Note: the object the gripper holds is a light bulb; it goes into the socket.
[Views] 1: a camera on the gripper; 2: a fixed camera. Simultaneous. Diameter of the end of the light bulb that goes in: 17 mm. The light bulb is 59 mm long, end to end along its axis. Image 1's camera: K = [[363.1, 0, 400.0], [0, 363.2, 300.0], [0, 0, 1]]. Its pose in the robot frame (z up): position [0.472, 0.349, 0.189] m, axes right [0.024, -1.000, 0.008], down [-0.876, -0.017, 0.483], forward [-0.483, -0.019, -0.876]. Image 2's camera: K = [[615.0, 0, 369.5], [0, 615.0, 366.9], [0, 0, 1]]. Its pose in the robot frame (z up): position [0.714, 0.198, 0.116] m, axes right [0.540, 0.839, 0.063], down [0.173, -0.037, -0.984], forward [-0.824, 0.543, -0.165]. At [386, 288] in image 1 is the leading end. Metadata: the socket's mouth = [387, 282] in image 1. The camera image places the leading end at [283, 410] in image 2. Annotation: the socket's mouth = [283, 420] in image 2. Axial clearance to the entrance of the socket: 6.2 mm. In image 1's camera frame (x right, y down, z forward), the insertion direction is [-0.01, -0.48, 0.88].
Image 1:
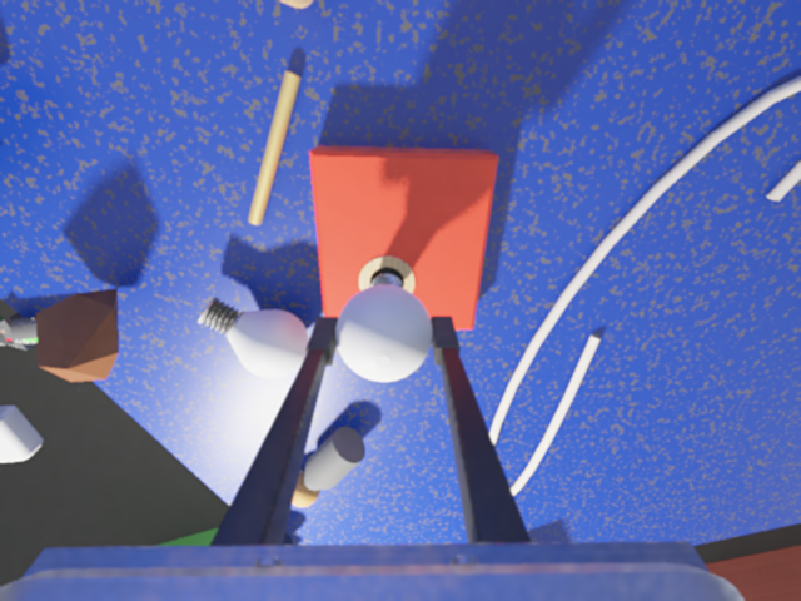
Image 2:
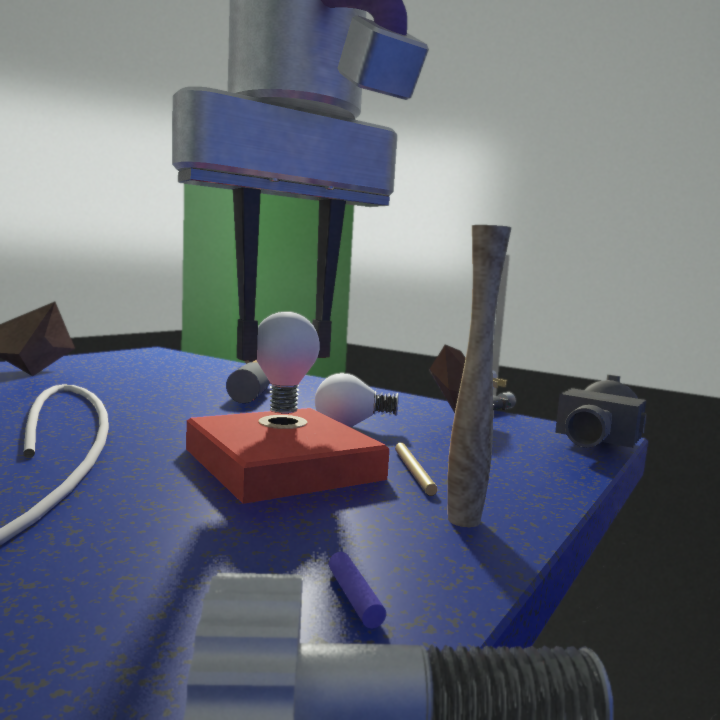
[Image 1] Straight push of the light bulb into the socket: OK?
Yes. It's lined up and straight, so slide it straight in.
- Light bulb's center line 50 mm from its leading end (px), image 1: [383, 348]
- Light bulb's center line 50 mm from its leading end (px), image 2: [286, 327]
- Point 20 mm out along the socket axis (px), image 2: [284, 388]
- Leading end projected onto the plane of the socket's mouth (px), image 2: [283, 420]
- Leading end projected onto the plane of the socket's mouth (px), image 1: [387, 282]
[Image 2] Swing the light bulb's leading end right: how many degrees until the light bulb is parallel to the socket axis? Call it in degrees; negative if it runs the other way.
0
